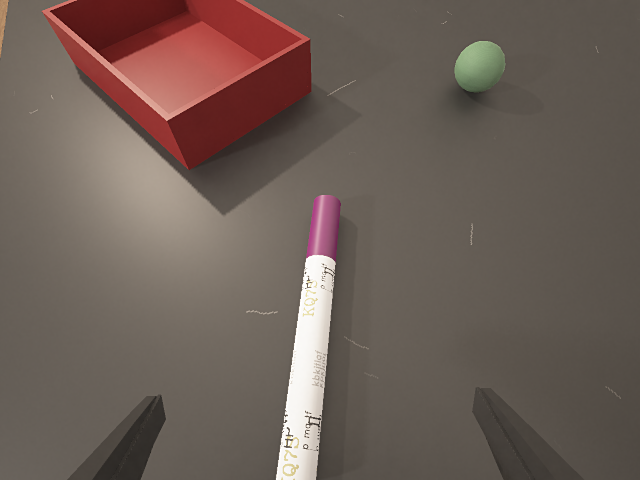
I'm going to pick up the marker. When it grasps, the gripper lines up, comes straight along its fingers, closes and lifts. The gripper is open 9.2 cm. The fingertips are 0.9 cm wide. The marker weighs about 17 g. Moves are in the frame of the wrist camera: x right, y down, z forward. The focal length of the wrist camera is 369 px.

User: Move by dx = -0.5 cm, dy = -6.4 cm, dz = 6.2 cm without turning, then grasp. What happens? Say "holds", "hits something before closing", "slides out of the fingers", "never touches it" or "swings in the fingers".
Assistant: never touches it
